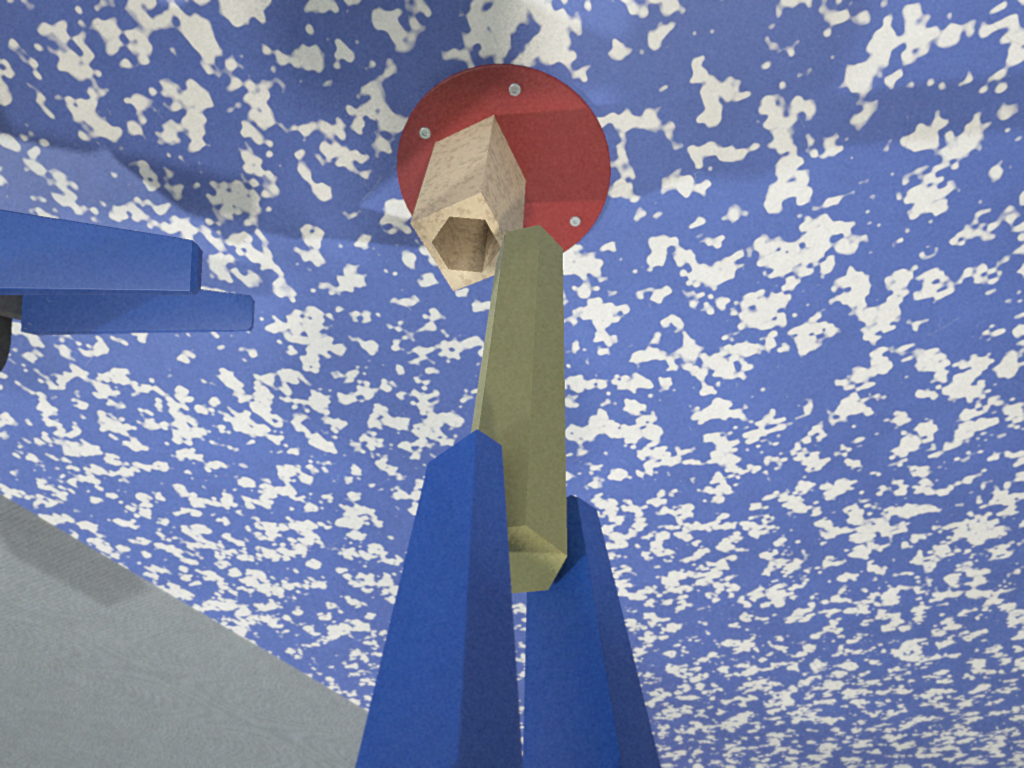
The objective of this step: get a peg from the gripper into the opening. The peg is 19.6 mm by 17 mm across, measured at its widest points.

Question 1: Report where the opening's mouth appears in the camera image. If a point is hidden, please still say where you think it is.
(466, 245)
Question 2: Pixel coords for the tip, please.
(529, 255)
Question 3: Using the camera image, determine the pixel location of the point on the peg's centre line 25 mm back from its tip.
(526, 300)
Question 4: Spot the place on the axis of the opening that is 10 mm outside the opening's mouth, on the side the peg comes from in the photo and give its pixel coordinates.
(463, 262)
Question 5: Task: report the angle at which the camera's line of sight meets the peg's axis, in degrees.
28
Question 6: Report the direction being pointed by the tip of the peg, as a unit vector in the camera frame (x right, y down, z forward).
[0.05, -0.62, 0.78]
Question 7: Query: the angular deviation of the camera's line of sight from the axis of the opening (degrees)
31
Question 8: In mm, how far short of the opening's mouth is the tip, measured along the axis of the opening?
16.3 mm
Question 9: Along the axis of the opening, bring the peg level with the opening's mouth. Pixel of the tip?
(530, 226)
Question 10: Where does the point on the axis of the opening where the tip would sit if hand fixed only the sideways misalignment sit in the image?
(461, 273)
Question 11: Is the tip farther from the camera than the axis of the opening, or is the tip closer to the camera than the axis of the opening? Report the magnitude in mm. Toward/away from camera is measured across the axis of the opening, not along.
9.1 mm closer
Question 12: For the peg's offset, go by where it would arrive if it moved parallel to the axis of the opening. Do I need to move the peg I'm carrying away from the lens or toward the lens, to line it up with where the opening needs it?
I need to move it away from the lens.
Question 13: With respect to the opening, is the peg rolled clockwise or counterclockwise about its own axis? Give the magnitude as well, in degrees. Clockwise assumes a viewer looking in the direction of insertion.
18° counterclockwise
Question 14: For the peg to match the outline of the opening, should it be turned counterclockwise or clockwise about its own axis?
Clockwise
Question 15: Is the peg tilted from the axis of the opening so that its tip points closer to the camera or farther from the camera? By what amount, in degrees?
4° farther
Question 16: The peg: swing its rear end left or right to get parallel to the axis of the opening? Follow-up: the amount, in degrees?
1° right
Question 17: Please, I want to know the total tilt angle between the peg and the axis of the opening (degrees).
4
